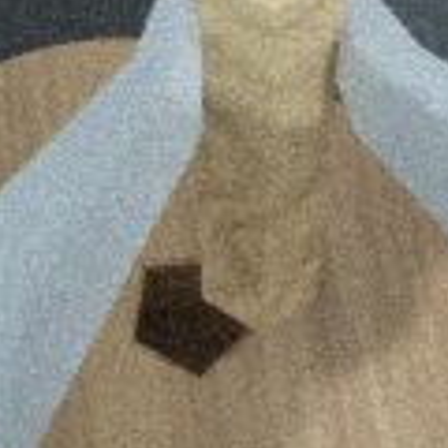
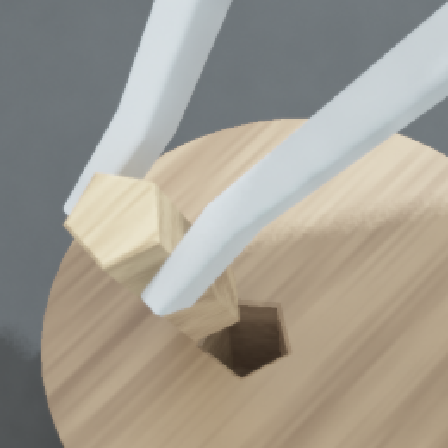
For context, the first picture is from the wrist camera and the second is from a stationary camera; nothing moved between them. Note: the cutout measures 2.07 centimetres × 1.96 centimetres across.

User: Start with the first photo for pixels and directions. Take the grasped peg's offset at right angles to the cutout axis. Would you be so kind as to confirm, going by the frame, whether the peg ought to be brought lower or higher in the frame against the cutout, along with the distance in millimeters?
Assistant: Lower, 3.5 mm

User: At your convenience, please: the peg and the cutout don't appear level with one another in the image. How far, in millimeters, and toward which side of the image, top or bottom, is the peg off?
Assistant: Toward the top, 3.5 mm

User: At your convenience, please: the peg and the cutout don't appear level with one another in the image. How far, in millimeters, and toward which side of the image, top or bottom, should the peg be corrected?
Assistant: Toward the bottom, 3.5 mm

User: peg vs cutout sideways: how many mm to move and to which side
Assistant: 10.3 mm, left

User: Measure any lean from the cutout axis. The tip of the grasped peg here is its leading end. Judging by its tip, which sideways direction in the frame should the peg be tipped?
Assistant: Left

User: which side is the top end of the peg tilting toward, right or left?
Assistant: left

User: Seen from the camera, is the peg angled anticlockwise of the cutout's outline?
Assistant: No

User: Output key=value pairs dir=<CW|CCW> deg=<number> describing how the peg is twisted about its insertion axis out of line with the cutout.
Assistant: dir=CW deg=8

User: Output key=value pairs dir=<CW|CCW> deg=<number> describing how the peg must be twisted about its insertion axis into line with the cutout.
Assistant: dir=CCW deg=8

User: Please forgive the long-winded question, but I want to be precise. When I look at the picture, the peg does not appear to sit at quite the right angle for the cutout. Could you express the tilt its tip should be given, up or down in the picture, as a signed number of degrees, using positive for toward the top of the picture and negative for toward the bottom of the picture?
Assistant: +17°

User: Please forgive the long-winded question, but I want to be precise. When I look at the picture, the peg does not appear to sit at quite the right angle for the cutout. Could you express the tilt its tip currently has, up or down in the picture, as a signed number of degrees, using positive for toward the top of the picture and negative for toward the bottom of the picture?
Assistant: -17°

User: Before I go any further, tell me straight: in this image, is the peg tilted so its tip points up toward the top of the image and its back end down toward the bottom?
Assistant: No
